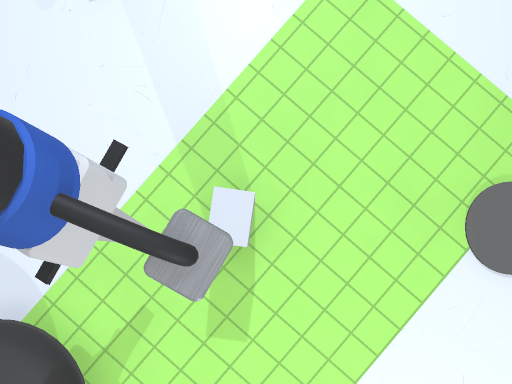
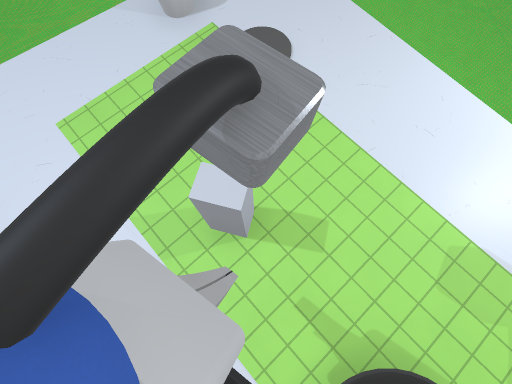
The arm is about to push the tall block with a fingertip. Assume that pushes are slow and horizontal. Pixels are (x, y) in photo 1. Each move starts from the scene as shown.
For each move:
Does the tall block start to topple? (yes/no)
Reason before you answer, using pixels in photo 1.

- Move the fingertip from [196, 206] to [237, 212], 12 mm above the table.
Center of mass: [232, 219]
The push is 12 mm up, and the edge of the base is 18 mm past the center of mass.
Tipping takes table friction over about 1.5, and most tables have less.
Answer: no

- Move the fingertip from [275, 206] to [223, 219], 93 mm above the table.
Center of mass: [232, 219]
The push is 93 mm up, and the edge of the base is 19 mm past the center of mass.
Tipping takes table friction over about 0.2, and most tables have more.
Answer: yes

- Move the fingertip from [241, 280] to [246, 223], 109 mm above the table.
Center of mass: [232, 219]
The push is 109 mm up, and the edge of the base is 26 mm past the center of mass.
Tipping takes table friction over about 0.2, and most tables have more.
Answer: yes
